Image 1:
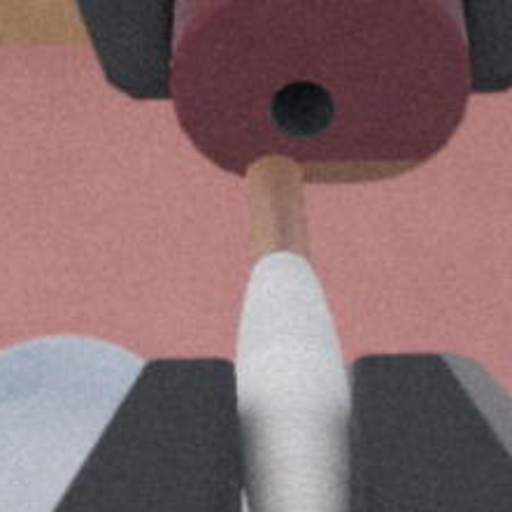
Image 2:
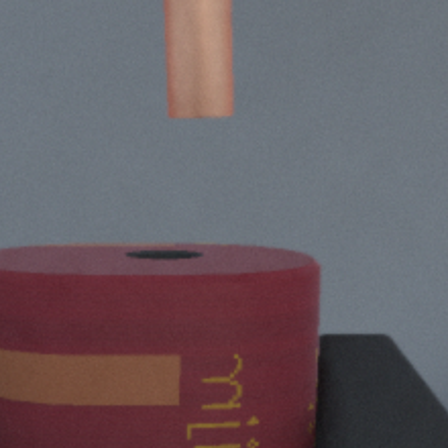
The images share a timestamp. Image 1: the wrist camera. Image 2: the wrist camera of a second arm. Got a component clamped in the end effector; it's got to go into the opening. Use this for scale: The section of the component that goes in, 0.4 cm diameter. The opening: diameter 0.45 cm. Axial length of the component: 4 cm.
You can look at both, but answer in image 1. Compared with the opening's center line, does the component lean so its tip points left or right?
Left
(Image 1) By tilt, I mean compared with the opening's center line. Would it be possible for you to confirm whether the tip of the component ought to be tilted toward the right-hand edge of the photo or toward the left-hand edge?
It ought to be tilted toward the right-hand edge.
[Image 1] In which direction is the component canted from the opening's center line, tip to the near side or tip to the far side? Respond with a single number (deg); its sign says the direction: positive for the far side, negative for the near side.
0
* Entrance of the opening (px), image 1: (303, 109)
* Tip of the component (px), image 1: (274, 178)
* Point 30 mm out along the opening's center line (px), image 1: (312, 387)
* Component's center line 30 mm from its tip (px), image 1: (299, 486)
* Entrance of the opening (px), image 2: (164, 254)
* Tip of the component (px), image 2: (200, 116)
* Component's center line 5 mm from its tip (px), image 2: (198, 30)
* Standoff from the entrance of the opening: 8.3 mm
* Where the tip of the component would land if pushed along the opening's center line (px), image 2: (199, 254)
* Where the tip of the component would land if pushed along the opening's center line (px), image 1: (273, 111)
